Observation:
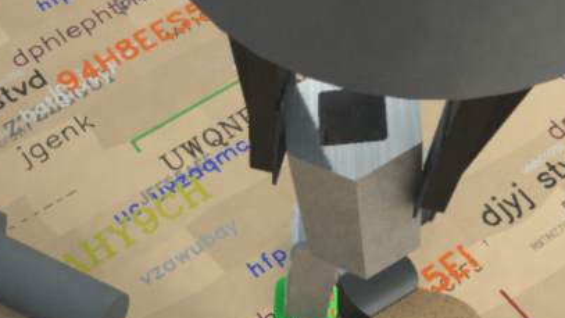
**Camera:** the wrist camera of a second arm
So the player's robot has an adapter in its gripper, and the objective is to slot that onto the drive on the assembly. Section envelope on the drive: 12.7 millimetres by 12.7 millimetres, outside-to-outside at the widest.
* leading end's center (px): (363, 224)
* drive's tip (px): (318, 224)
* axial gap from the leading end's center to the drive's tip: 3.5 mm
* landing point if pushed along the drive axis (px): (361, 231)
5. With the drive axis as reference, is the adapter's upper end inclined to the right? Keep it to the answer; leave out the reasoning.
no
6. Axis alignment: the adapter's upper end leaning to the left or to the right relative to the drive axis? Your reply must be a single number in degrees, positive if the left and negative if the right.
9.9
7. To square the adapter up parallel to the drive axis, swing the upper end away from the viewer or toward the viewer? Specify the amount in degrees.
away, 2.4 degrees
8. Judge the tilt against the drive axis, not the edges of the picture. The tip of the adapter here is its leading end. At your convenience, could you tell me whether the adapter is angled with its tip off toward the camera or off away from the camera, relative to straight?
Away
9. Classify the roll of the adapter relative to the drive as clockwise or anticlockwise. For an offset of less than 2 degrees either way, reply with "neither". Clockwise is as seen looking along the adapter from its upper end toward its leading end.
anticlockwise
